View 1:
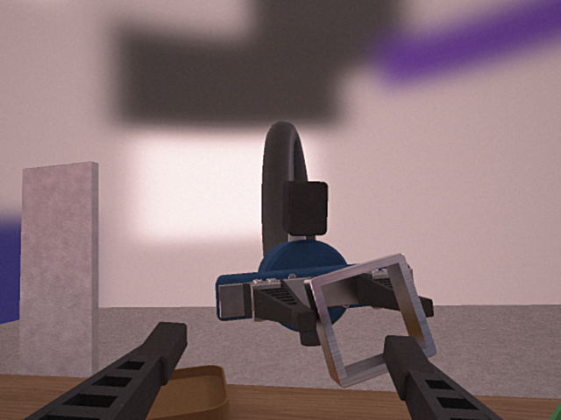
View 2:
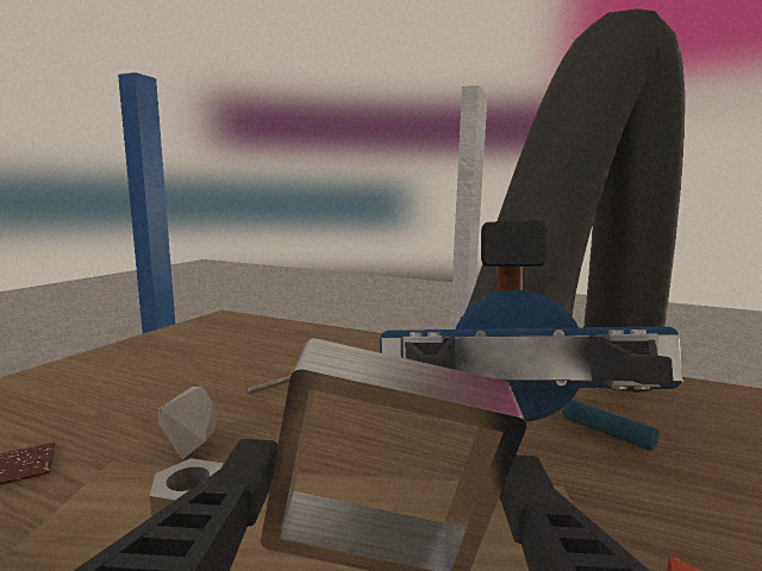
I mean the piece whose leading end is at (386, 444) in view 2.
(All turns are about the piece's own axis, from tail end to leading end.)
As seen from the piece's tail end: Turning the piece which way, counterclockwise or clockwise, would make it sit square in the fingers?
counterclockwise
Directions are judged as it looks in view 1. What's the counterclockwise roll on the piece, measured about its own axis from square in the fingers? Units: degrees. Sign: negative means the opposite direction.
+11
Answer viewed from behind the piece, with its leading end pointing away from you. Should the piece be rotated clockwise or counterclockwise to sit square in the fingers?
counterclockwise
